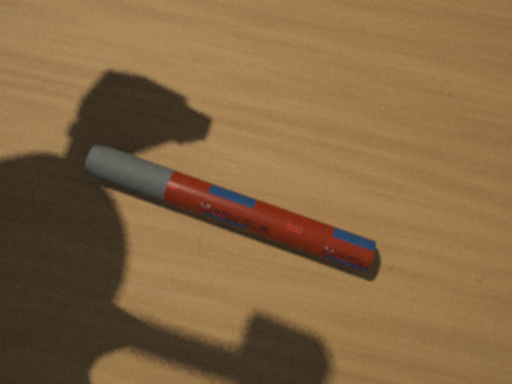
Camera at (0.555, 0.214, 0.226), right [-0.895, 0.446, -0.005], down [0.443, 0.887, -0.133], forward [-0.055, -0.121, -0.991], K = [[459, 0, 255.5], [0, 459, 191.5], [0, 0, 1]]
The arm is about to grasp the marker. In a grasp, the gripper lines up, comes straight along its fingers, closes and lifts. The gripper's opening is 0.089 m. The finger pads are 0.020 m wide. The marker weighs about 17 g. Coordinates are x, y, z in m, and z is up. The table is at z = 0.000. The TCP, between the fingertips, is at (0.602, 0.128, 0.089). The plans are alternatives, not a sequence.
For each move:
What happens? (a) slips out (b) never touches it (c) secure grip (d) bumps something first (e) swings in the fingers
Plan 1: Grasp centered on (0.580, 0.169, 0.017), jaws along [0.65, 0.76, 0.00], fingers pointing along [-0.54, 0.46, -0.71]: c
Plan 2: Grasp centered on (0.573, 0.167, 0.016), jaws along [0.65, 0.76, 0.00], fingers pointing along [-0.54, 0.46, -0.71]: c
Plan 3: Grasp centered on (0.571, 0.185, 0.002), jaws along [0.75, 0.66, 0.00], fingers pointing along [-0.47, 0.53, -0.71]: d
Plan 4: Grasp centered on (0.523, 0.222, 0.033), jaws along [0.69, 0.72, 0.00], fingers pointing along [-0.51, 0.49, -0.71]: b
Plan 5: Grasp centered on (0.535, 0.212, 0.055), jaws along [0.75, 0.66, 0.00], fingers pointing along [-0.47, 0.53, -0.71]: b
